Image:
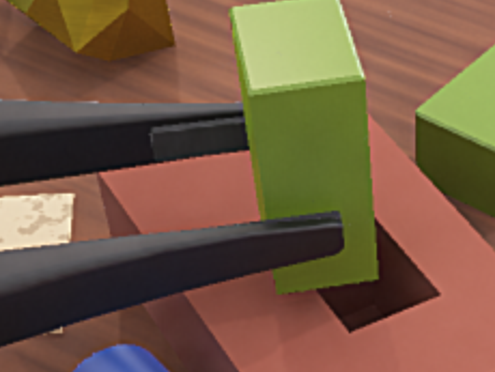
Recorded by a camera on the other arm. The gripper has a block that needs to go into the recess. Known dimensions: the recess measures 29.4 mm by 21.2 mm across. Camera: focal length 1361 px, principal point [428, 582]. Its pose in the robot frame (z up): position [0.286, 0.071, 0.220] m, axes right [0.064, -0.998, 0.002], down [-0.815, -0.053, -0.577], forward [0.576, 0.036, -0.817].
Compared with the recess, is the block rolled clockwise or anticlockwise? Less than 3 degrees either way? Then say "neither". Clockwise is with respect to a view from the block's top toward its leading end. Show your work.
Across its leading end, its midline runs from [270, 251] to [362, 237]
Matched to the recess, that would run from [275, 260] to [357, 228]
So it's rolled about 19° clockwise
Answer: Clockwise
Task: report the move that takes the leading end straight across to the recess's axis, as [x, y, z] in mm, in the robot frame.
[-3.4, -9.1, 0.0]
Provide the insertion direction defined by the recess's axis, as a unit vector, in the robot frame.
[0.00, 0.00, -1.00]
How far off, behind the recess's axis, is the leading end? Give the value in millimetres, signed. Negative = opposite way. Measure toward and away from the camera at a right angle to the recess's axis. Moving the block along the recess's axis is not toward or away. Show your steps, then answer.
Leading end at [316, 244], recess at [360, 270]
Gap along the axis ≈ 3.3 mm
Pushed straight in, it lands at [317, 257]
Its miss has a component of 15.5 px away from the viewer
Scale that way ≈ 3.32 px/mm
Offset = 15.5 / 3.32 = 4.7 mm
Answer: 4.7
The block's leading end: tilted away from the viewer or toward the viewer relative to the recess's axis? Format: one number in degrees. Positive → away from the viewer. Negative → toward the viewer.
-2
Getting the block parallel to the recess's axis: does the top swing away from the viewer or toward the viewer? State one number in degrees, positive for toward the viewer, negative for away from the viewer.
2
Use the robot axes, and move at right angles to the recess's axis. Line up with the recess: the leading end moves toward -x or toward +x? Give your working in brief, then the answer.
Move to the right ≈ 8.5 mm, along [0.15, -0.99, 0.00]
Move away from the viewer ≈ -4.7 mm, along [0.99, 0.15, 0.00]
x: 8.5 × 0.15 + -4.7 × 0.99 = -3.4 mm
Answer: -x
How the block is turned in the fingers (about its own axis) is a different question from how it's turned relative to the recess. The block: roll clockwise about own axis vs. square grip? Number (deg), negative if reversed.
0
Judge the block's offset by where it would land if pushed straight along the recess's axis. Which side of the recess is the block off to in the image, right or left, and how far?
Left, 8.5 mm
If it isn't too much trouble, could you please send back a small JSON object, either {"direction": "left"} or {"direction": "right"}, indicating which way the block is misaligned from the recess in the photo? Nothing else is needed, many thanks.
{"direction": "left"}
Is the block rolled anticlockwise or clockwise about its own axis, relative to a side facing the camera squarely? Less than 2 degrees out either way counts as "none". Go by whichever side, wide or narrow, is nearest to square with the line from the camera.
Anticlockwise
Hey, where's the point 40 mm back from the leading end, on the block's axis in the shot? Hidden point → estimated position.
[297, 66]
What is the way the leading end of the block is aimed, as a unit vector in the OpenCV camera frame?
[0.02, 0.61, 0.79]
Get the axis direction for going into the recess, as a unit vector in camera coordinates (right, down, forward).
[0.00, 0.58, 0.82]
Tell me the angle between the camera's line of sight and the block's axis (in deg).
52 degrees
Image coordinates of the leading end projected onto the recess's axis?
[359, 257]
